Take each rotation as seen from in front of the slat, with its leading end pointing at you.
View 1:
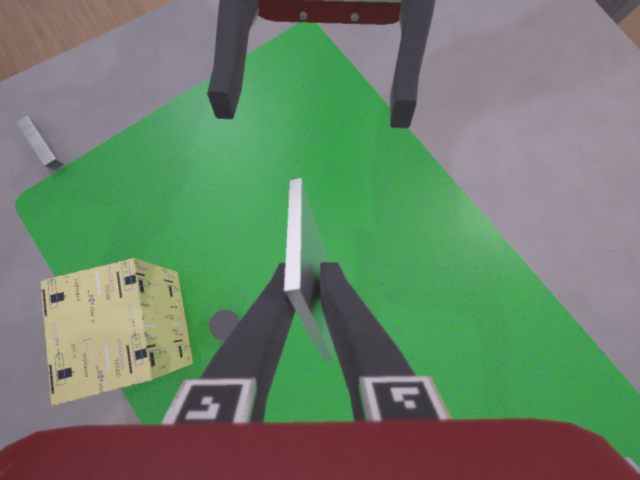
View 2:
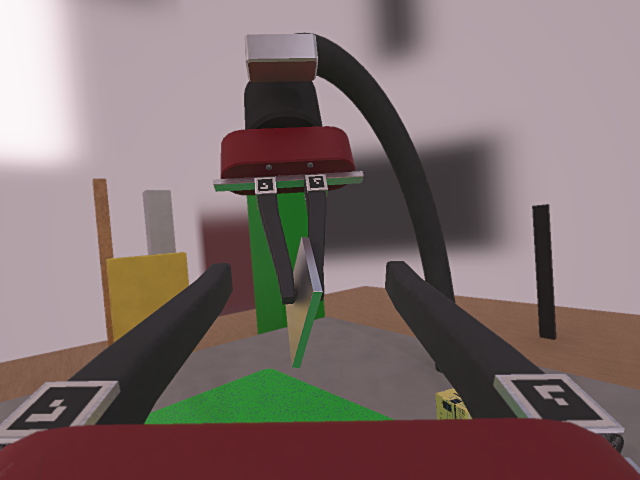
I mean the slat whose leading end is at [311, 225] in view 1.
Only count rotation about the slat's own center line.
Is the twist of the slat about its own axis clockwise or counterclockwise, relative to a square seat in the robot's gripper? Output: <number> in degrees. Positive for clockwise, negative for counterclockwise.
13.4
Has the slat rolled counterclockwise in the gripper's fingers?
no
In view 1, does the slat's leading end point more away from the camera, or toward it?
away
